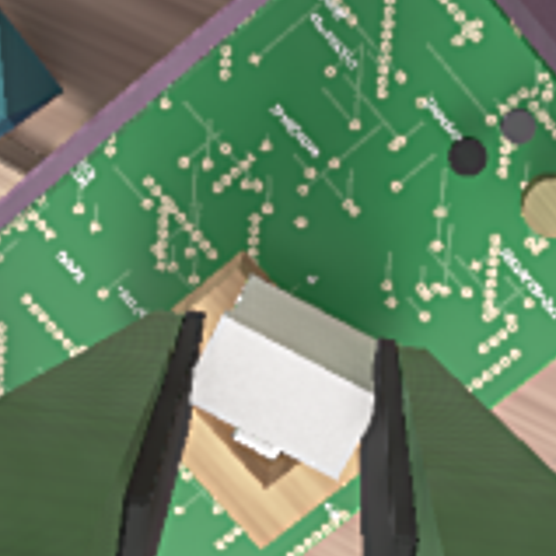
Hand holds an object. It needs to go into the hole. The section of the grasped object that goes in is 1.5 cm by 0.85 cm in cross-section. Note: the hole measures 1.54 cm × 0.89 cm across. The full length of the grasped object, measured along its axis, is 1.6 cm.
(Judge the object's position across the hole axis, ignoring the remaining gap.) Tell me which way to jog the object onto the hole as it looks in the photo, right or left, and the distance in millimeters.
Left, 3.6 millimeters
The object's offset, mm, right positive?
3.6 mm
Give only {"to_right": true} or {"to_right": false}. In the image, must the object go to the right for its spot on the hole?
{"to_right": false}
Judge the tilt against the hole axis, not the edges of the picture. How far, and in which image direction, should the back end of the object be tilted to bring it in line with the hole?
3° to the right
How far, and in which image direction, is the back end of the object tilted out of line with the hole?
3° to the left
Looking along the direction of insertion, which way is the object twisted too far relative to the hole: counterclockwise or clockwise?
counterclockwise
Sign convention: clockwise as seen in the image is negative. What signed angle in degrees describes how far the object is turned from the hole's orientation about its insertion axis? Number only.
22
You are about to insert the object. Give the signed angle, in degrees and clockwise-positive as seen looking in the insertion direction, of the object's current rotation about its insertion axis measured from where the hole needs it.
-22°
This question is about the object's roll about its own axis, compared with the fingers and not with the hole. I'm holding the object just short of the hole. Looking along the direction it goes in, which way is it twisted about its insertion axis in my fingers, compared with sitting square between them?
Clockwise
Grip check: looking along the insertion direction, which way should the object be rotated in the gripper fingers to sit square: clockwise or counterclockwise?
Counterclockwise
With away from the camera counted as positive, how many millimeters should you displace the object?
8.7 mm
